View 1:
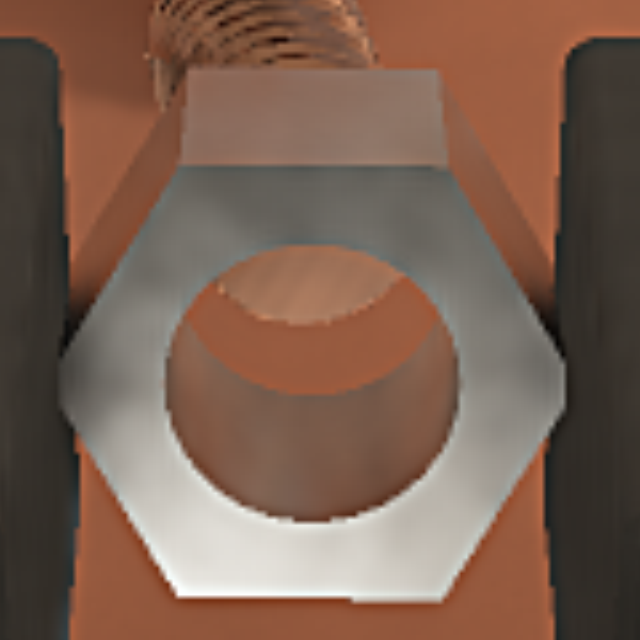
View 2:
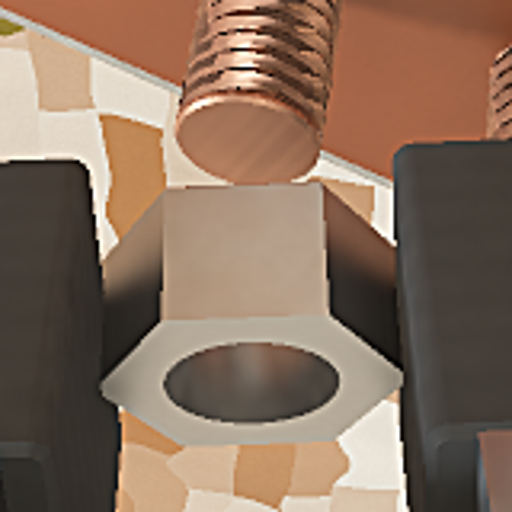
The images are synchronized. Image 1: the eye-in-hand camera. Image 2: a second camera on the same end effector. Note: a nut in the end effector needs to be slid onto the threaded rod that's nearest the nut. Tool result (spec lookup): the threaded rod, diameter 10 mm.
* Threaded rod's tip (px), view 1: x=312, y=218
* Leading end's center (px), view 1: x=312, y=267
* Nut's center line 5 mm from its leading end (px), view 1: x=312, y=333
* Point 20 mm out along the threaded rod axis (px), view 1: x=410, y=521
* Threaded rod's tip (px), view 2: x=246, y=144
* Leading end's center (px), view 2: x=249, y=251
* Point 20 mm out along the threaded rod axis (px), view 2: x=192, y=445
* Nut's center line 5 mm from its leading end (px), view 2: x=250, y=327
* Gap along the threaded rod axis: 6.6 mm
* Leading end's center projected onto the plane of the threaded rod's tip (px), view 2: x=264, y=162
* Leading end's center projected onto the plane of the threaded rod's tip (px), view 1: x=285, y=181
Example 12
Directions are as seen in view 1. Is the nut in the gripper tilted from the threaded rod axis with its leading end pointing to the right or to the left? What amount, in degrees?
Right, 8.1 degrees
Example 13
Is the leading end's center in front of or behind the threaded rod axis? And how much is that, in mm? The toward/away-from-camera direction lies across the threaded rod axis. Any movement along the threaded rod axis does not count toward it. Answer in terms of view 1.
In front, 1.9 mm
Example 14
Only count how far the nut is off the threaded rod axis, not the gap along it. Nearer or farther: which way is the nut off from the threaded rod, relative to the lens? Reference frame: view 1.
Nearer
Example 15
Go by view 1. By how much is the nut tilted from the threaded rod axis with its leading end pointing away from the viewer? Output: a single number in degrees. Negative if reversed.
5.5
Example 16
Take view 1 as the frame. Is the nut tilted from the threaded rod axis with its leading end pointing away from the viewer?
Yes
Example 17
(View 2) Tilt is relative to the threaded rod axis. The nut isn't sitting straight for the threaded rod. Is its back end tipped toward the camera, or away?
Away
